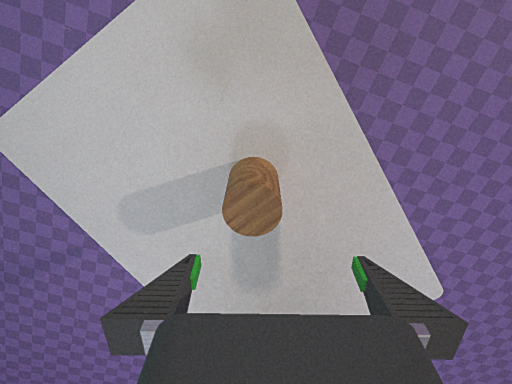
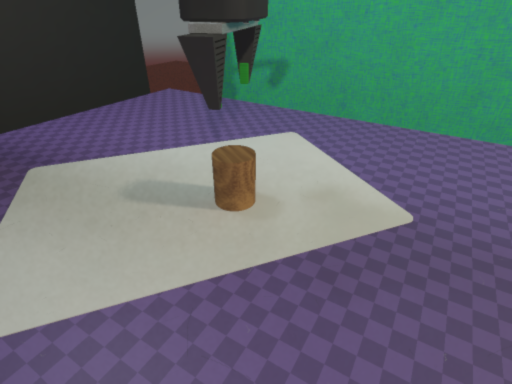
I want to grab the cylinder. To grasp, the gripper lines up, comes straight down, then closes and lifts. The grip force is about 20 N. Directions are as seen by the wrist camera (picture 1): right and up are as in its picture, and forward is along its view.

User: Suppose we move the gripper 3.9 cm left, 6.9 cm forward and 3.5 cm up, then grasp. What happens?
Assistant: A finger hits the cylinder on the way in.

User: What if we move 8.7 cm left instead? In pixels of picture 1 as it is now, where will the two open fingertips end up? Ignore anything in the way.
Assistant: [35, 260] and [185, 261]

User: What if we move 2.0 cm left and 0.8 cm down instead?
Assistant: [163, 275] and [314, 277]

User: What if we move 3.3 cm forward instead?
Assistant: [210, 248] and [335, 249]

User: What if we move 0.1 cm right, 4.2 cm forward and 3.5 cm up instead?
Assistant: [213, 193] and [333, 194]

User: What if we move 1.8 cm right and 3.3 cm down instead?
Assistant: [236, 323] and [387, 325]

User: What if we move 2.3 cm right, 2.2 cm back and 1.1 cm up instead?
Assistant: [243, 246] and [417, 248]
